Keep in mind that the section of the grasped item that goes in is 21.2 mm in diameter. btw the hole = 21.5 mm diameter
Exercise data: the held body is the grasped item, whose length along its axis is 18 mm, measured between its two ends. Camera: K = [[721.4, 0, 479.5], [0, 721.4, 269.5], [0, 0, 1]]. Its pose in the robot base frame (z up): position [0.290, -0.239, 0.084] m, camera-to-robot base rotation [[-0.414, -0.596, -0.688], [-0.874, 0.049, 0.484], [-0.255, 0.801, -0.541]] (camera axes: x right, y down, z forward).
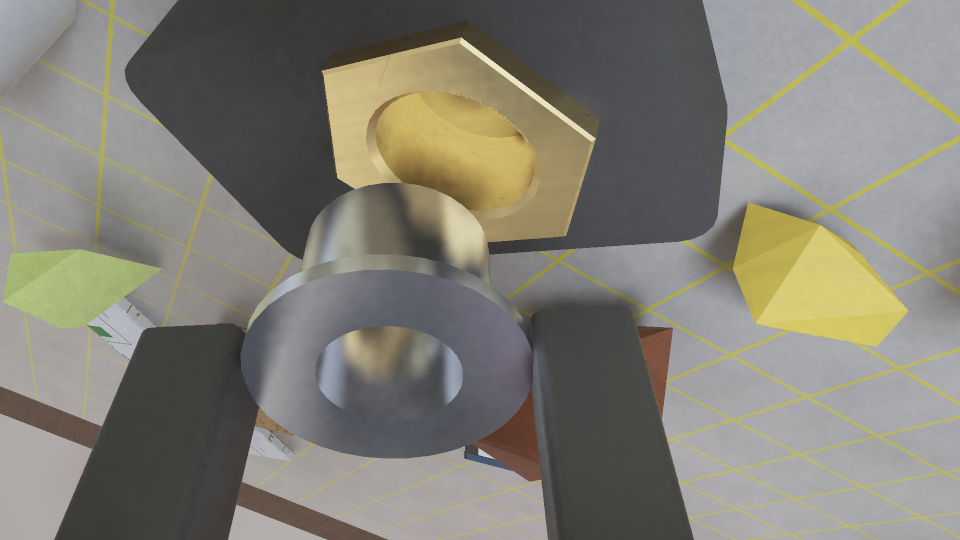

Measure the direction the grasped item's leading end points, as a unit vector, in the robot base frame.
[-0.09, 0.36, -0.93]
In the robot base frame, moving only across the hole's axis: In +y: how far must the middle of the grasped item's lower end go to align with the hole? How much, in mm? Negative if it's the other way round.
-1.3
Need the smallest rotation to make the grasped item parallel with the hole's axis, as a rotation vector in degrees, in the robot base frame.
[-21, -6, 0]
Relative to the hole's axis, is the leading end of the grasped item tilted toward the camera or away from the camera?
away
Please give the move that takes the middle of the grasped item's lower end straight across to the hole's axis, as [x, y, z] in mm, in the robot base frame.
[-1.3, -1.3, 0.0]
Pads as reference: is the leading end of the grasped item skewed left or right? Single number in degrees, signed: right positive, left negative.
0
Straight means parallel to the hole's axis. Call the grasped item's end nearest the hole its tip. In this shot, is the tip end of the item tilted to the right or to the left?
It's tilted to the left.
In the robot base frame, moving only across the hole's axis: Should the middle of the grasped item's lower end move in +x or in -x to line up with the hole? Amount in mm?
1.3 mm -x
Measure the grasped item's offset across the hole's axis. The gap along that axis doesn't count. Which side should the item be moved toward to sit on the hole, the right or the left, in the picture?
right
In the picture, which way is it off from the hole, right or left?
left
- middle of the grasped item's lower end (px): [398, 256]
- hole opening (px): [451, 161]
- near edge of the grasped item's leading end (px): [418, 185]
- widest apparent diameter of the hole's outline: 166 px
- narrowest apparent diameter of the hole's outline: 107 px
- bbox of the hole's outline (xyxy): [373, 97, 532, 215]
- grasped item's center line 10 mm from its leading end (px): [394, 318]
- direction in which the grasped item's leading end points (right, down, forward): [-0.04, -0.67, 0.74]
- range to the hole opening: 9.5 cm
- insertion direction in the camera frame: [0.25, -0.80, 0.54]
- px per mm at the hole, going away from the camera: 5.0
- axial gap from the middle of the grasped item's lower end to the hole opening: 16.5 mm
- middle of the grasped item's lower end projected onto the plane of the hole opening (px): [438, 156]
